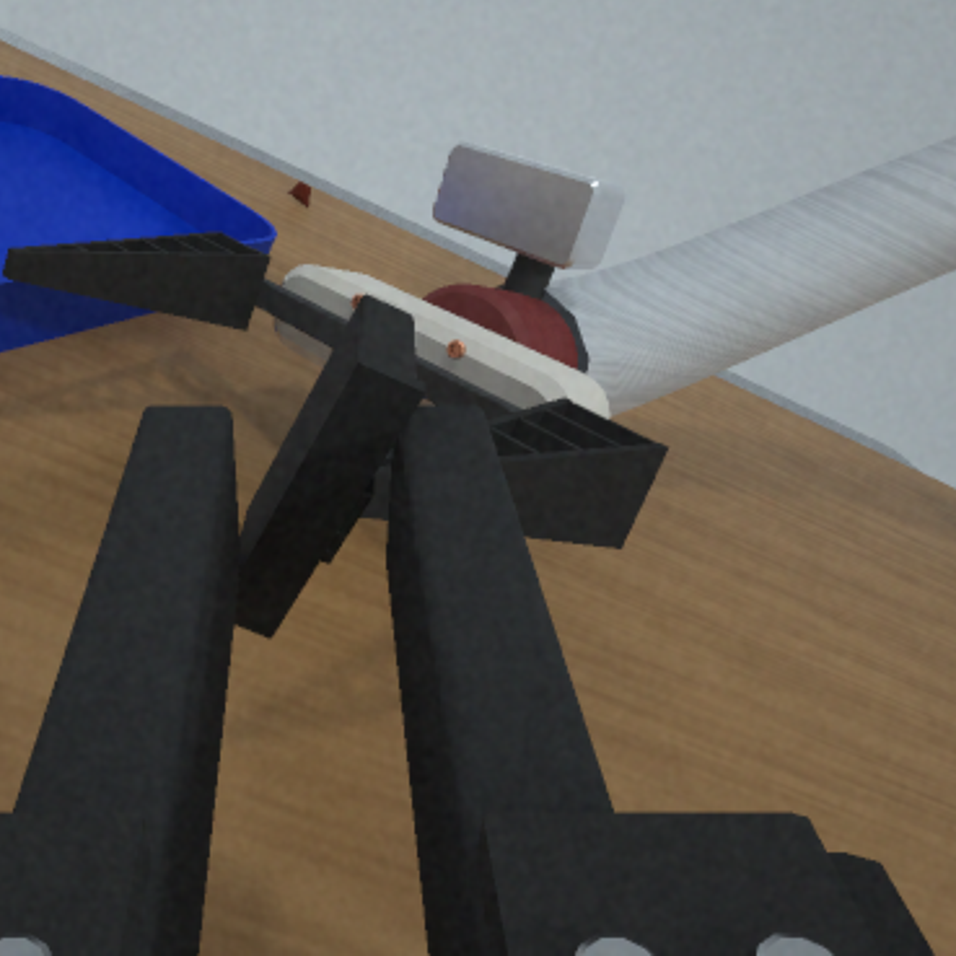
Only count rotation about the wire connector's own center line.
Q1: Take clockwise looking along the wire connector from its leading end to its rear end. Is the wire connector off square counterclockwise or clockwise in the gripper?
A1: Counterclockwise
